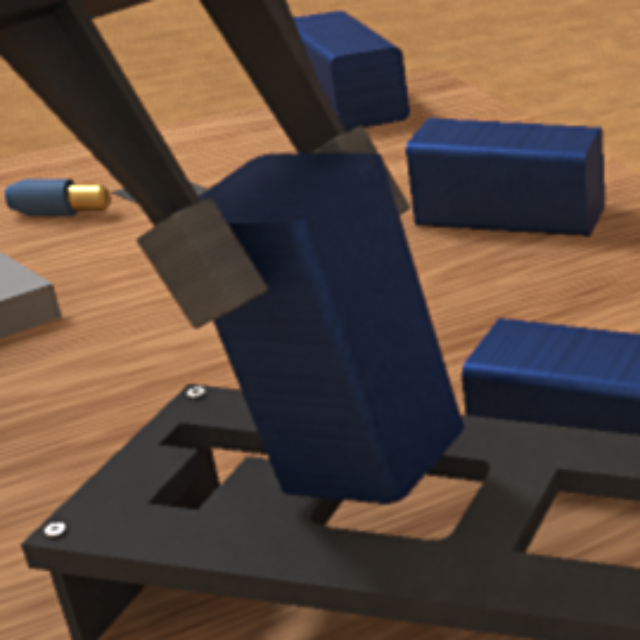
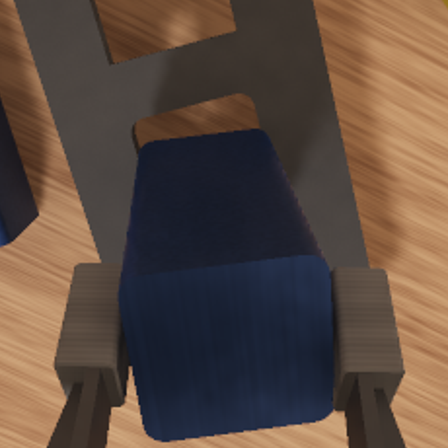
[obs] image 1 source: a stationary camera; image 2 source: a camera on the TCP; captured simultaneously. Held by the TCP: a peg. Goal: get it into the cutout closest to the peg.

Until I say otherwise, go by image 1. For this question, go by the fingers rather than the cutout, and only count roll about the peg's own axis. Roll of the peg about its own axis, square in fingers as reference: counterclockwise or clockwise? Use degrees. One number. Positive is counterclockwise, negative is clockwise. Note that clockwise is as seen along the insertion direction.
6

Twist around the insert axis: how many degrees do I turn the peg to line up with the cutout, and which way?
9°, counterclockwise

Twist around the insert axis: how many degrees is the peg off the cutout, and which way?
9°, clockwise

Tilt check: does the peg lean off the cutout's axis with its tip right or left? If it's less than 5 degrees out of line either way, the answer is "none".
right

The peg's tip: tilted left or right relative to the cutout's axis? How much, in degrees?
9 degrees right

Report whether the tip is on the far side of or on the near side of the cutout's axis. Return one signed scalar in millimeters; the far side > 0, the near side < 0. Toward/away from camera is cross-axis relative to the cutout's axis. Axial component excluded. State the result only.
2.6

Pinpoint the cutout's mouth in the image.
(403, 491)

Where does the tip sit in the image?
(374, 457)

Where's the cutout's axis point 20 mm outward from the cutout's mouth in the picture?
(393, 419)

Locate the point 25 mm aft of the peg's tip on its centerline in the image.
(342, 366)

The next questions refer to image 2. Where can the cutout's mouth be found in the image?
(205, 167)

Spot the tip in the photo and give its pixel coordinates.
(210, 195)

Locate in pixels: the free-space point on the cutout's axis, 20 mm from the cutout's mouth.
(201, 184)

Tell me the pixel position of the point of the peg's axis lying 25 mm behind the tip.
(216, 237)

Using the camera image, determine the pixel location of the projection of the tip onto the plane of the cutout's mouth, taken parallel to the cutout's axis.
(211, 187)

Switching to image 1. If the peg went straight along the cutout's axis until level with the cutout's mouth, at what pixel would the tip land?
(379, 488)
